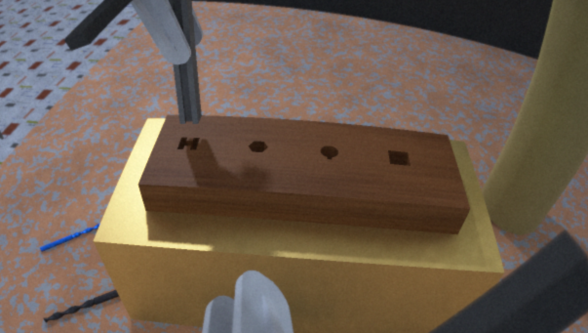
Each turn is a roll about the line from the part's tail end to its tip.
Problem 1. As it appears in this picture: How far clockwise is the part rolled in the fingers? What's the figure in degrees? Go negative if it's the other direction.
-10.7
